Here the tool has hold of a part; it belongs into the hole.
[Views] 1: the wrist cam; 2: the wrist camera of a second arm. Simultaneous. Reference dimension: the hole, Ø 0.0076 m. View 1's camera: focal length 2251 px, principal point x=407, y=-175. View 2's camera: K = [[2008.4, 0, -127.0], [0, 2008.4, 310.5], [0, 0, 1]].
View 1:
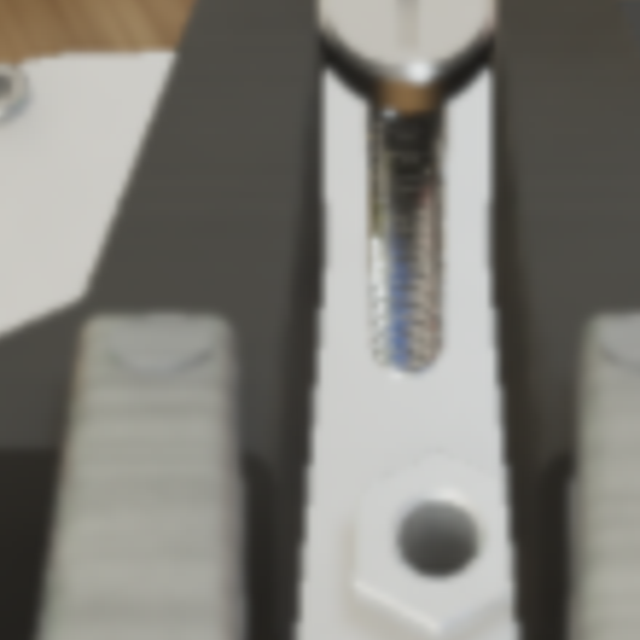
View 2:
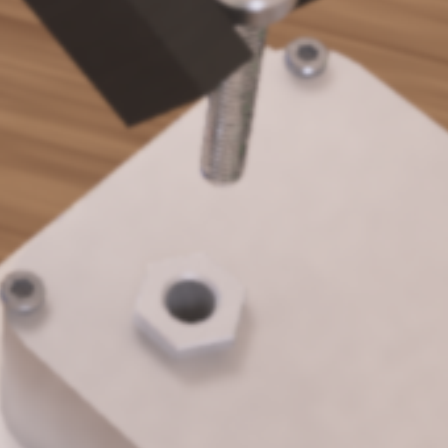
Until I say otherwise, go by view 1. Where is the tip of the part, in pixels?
x=407, y=346
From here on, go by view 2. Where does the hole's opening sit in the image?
x=191, y=299
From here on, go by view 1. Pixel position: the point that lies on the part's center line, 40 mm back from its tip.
x=407, y=34
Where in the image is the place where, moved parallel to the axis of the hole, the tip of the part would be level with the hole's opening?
x=425, y=535
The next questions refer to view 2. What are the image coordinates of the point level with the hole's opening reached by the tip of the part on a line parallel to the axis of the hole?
x=196, y=294
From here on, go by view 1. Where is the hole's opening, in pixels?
x=438, y=535
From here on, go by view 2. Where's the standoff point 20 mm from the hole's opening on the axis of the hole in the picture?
x=205, y=225
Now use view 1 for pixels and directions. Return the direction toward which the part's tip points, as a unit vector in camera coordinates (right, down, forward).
[0.00, 0.68, 0.73]
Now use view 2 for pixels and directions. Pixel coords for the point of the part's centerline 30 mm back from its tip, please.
x=241, y=35
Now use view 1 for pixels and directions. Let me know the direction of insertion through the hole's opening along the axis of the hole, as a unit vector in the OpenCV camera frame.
[0.05, 0.68, 0.73]
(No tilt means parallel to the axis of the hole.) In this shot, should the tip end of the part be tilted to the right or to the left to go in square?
It should be tilted to the right.
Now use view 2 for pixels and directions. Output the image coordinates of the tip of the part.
x=222, y=169
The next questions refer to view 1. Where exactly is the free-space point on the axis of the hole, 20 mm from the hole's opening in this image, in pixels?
x=428, y=425
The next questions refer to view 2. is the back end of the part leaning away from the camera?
no
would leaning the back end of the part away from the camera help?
yes
